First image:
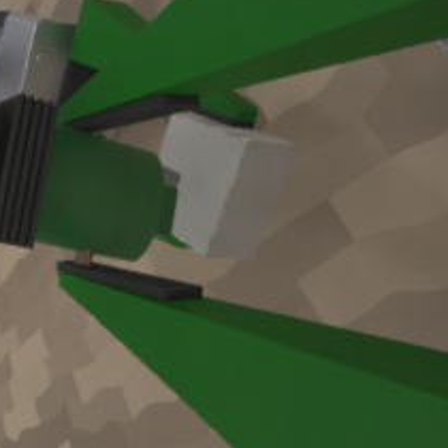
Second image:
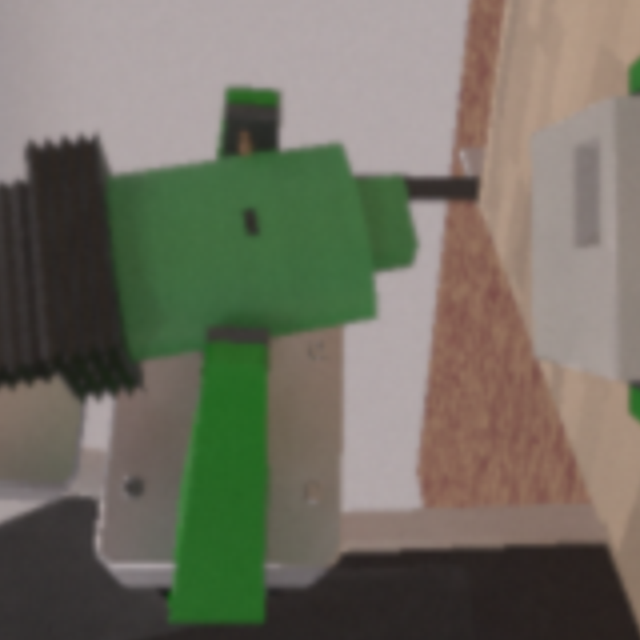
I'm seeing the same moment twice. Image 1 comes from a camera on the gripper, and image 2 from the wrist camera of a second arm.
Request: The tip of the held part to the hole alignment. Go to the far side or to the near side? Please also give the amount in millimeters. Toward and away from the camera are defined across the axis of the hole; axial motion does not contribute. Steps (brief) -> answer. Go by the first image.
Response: The first image: tip at (164, 212), hole at (165, 190)
The second image: tip at (407, 220), hole at (586, 193)
Let g be the gap along the axis, d the offset away from the first image's camera, and s the offset downward in the first image
s ≈ 6.0 mm
In the first image it looks -0.2 mm out along the axis: 0.77 g + 0.63 d - 0.01 s = -0.2
In the second image it looks 25.1 mm out along the axis: 0.93 g - 0.33 d + 0.15 s = 25.1
Solving: g = 18.1 mm, d = -22.3 mm
Answer: 22.3 mm to the far side
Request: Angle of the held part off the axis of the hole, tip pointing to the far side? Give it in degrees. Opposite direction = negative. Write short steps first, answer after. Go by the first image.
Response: Tip at (164, 212)
30 mm back along its center line: (60, 186)
If it were straight, that would be at (55, 205)
The difference has a component of 2.9 px to the near side
At about 2.13 px/mm, that's 2.9 / 2.13 = 1.4 mm
Its rear end leans asin(1.4 / 30) = 3° that way, so its tip points to the far side
Answer: 3
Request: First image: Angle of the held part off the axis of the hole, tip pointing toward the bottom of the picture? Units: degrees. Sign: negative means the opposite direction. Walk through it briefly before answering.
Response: Tip at (164, 212)
30 mm back along its center line: (60, 186)
If it were straight, that would be at (55, 205)
The difference has a component of 19.5 px toward the top of the picture
At about 4.31 px/mm, that's 19.5 / 4.31 = 4.5 mm
Its rear end leans asin(4.5 / 30) = 9° that way, so its tip points toward the bottom of the picture
Answer: 9
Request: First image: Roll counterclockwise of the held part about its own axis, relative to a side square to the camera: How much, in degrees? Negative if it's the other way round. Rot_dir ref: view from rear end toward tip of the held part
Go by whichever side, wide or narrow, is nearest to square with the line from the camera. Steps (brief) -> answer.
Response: Across its tip, its midline runs from (160, 234) to (167, 190)
Square to the camera, that would run from (158, 234) to (170, 190)
So it's rolled about 9° counterclockwise
Answer: 9
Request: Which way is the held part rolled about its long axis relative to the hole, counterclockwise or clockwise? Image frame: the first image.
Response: Counterclockwise
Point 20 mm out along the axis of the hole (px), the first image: (106, 186)
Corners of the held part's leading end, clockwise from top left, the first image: (157, 190), (178, 190), (171, 235), (150, 233)
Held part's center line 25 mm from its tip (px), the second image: (233, 248)
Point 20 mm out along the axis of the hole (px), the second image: (427, 192)
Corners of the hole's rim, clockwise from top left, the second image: (573, 145), (599, 135), (600, 246), (574, 247)
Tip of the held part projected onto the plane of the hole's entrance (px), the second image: (528, 220)
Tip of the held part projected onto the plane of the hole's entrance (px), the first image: (223, 215)
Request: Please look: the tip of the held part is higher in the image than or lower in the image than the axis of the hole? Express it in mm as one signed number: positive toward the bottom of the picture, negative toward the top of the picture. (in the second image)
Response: 3.6
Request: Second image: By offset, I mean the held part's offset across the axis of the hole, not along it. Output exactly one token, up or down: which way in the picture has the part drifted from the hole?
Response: down
